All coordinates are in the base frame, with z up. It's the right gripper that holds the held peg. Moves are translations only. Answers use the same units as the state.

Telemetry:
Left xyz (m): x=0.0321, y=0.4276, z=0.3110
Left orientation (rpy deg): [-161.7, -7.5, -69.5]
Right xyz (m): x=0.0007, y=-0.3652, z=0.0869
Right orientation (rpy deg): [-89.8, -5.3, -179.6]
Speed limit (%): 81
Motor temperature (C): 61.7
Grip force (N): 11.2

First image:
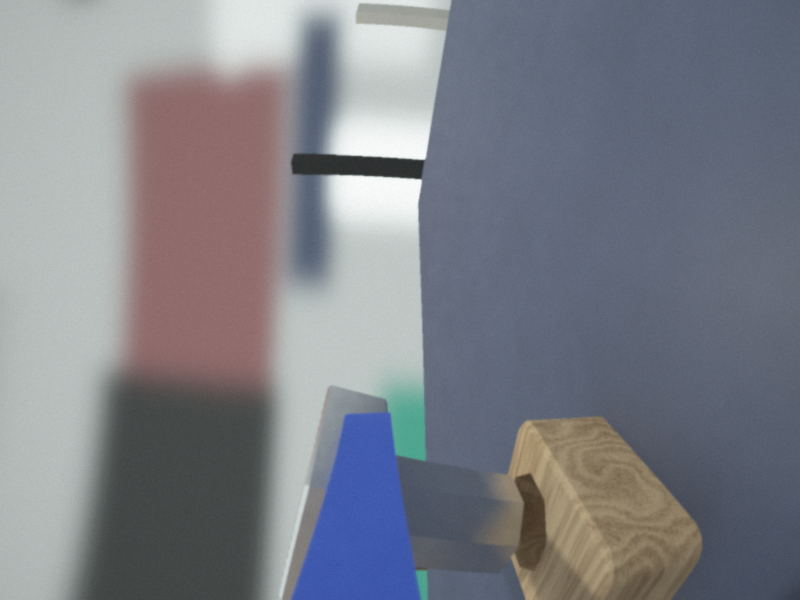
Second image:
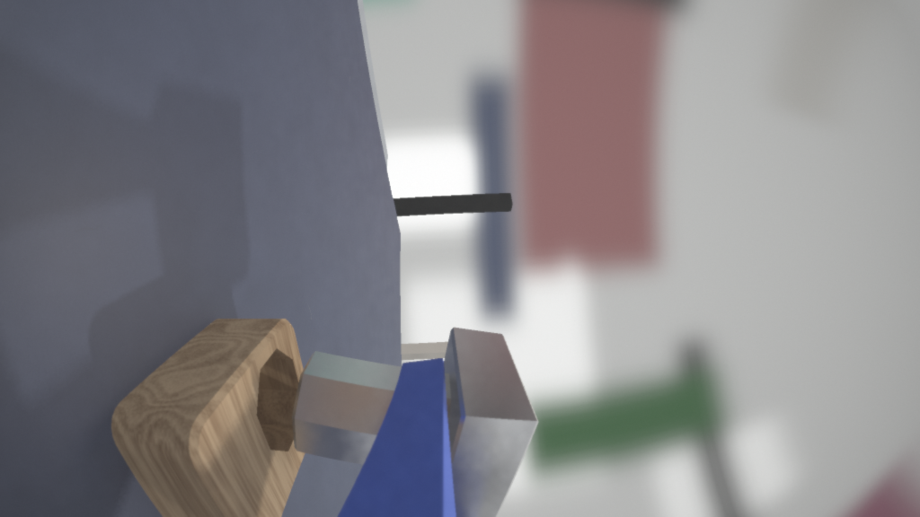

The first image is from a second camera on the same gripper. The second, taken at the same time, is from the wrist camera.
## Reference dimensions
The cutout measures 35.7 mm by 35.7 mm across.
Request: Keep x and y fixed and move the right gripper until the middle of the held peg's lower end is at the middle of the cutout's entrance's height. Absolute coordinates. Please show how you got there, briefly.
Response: Now at x=0.0007, y=-0.3652, z=0.0869
Move by x=0.0000, y=0.0000, z=-0.0099
x: 0.0007 + 0.0000 = 0.0007
y: -0.3652 + 0.0000 = -0.3652
z: 0.0869 - 0.0099 = 0.0770
Answer: x=0.0007, y=-0.3652, z=0.0770
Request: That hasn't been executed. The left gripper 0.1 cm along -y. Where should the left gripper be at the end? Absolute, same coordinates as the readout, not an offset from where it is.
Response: x=0.0321, y=0.4266, z=0.3110
